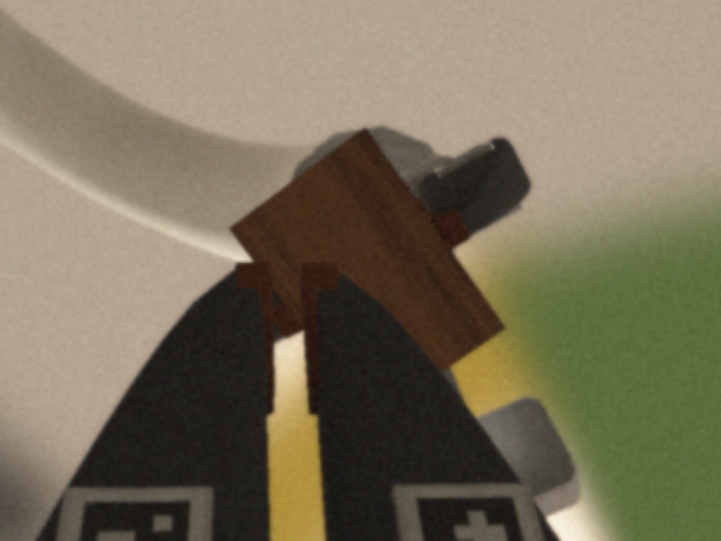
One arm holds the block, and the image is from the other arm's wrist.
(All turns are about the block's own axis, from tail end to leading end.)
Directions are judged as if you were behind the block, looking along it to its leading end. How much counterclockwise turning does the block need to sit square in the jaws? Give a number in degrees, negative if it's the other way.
7
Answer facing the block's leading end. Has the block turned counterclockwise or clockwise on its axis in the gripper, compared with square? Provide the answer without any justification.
Counterclockwise
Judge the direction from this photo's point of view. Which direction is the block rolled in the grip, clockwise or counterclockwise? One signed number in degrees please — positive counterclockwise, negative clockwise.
7
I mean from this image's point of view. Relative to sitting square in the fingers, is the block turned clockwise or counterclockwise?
Counterclockwise
